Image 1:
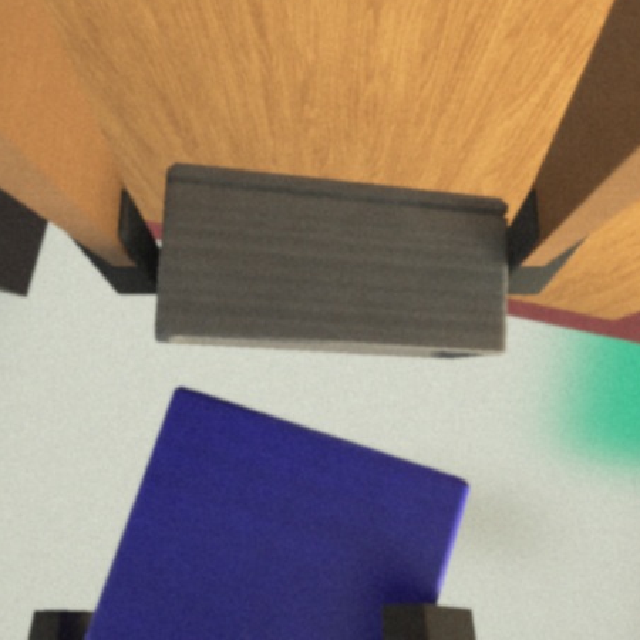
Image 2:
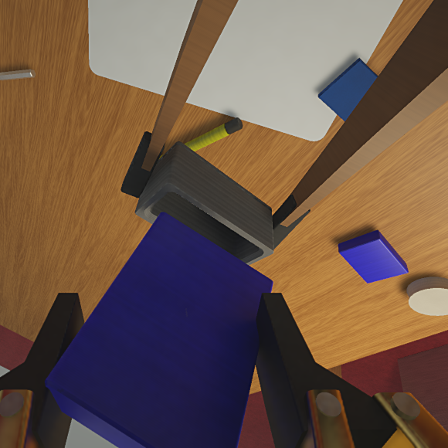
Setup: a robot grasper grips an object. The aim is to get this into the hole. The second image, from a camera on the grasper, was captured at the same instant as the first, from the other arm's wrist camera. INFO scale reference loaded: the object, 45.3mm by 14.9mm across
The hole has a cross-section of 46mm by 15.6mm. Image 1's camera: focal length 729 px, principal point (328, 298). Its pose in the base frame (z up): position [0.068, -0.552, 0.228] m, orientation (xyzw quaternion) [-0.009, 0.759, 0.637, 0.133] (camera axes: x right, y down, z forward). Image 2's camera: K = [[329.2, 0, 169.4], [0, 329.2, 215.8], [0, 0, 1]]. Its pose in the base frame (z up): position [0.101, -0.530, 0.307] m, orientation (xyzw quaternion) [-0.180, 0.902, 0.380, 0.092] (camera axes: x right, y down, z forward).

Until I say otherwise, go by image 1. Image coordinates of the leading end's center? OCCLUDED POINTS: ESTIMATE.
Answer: (322, 432)
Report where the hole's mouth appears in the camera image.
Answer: (324, 348)
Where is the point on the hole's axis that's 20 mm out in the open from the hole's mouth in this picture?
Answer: (318, 474)
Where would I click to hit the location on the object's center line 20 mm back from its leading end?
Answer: (281, 562)
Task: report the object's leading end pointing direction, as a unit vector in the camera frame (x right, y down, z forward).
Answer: [0.31, -0.94, 0.16]
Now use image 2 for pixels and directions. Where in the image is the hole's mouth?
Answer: (205, 233)
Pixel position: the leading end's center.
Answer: (209, 256)
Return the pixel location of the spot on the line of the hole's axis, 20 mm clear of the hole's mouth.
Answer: (200, 277)
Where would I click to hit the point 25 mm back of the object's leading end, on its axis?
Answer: (184, 312)
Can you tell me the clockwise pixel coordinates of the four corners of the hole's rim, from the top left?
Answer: (146, 213), (170, 193), (261, 252), (233, 266)
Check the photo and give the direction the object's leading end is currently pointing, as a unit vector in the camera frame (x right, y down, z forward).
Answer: [0.38, -0.59, 0.71]
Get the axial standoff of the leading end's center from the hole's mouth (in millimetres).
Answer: 13
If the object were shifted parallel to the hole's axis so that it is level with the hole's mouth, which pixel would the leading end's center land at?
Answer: (212, 227)
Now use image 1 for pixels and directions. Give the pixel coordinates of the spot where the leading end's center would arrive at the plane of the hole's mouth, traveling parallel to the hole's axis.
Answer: (326, 346)
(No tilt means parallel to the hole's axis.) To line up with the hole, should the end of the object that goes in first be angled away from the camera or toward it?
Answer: toward
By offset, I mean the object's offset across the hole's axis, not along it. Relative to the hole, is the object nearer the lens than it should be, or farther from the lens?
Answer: Nearer
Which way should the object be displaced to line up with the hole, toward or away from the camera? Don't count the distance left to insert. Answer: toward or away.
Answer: away
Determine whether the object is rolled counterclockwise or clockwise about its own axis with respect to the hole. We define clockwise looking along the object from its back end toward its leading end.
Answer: counterclockwise
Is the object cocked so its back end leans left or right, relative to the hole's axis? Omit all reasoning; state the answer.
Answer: left
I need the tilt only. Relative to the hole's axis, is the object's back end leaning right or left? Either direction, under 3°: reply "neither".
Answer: left
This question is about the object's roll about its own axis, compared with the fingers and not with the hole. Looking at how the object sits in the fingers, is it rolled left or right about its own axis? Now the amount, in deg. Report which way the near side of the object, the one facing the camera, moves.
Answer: 24° right
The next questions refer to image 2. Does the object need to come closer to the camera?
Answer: No.
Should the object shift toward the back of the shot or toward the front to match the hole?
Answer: Toward the back
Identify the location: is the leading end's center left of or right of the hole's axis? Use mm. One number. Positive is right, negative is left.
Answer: 2
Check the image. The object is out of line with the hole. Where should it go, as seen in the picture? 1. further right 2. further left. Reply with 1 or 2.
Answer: 2
